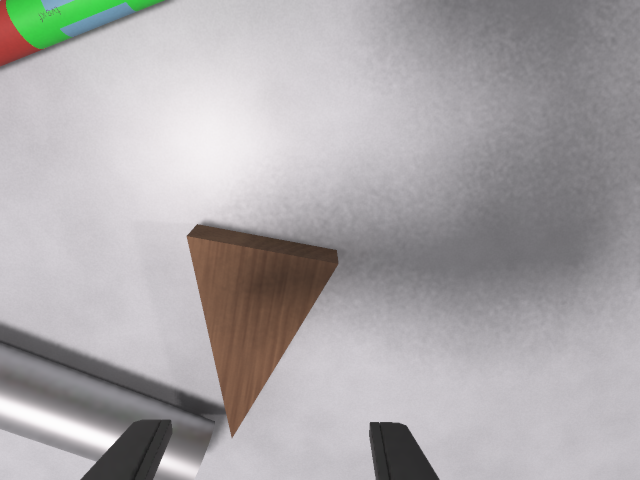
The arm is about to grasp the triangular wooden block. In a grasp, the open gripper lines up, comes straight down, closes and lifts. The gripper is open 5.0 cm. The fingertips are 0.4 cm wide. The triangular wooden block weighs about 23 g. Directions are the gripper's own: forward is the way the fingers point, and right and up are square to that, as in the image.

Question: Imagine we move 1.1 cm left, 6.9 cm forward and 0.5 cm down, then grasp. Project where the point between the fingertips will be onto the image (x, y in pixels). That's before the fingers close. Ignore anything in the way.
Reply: (260, 310)

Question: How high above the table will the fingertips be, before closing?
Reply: 0.7 cm

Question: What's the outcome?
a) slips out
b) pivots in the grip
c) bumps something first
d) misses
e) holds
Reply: e
